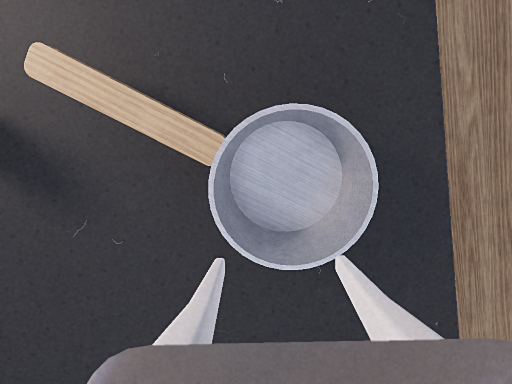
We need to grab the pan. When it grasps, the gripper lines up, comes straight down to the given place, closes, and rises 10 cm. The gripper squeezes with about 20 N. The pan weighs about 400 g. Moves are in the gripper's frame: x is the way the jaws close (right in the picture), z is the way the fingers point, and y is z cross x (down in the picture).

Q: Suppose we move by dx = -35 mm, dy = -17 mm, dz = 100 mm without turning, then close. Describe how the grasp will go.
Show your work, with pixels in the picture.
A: Open fingertips: (189, 187) and (256, 186)
Their height above the table: 23 mm
Way in: clear.
The fingers overlap it by 31 mm from their tips.
Width at the pads: 7 mm
Once gripped, the pads press on it about 5° from head-on.
Weight: about 400 g
Center of mass: (275, 176), 44 mm horizontally from the middle of where it's gripped
The pads can hold that.
Answer: It's held firmly, and lifts cleanly.
